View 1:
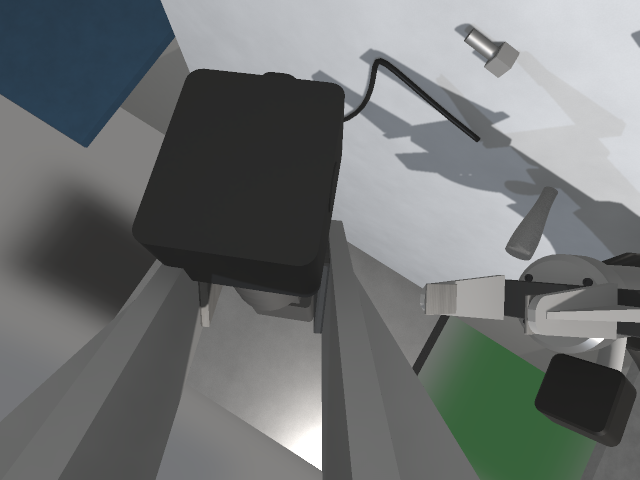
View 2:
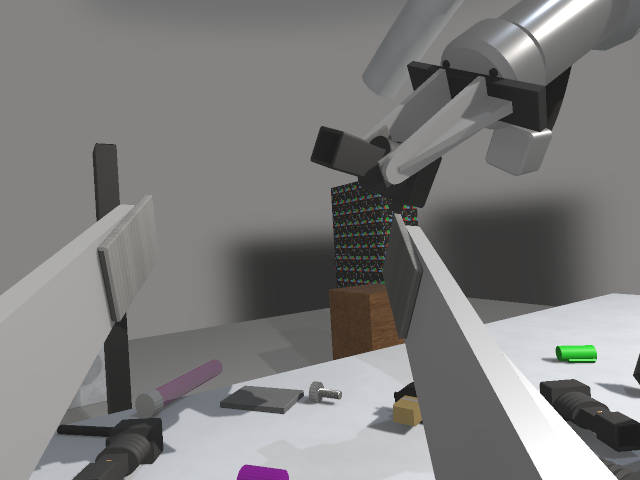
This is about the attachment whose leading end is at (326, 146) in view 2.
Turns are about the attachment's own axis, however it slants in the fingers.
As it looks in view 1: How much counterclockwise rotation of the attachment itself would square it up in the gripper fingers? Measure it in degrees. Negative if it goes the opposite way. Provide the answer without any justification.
6
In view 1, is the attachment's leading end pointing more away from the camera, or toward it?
away
